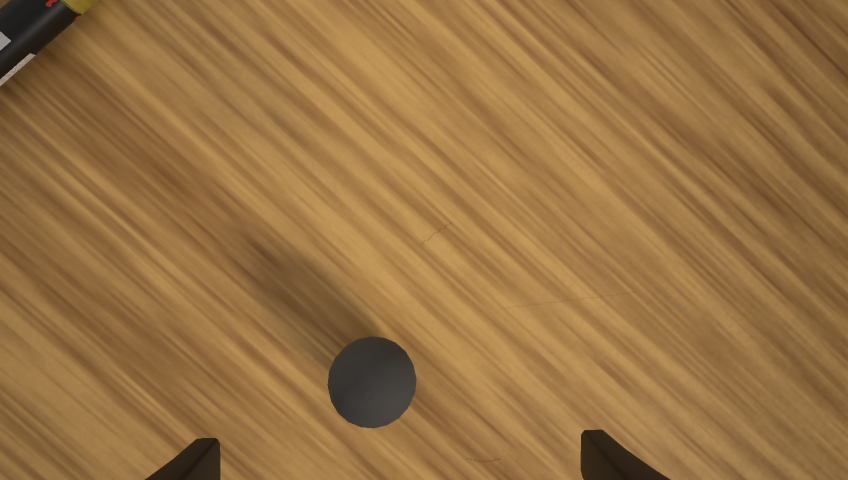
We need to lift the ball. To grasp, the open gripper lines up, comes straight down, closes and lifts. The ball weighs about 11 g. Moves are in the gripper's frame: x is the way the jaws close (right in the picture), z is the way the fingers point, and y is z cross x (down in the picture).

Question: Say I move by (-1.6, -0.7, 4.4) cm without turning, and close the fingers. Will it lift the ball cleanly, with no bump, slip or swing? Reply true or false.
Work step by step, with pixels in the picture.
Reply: Open fingertips: (220, 387) and (498, 382)
Their height above the table: 1.7 cm
Way in: clear.
The fingers overlap it by 1.6 cm from their tips.
Width at the pads: 3.2 cm
Once gripped, the pads press on it about 5° from head-on.
Weight: about 11 g
Center of mass: (372, 381), 0.1 cm horizontally from the middle of where it's gripped
The pads can hold that.
Answer: true

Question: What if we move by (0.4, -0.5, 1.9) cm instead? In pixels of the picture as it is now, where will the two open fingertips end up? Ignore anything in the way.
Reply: (255, 419) and (573, 413)

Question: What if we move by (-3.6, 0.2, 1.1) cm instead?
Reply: (111, 454) and (453, 446)

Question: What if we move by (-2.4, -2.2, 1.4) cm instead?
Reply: (155, 370) and (489, 365)
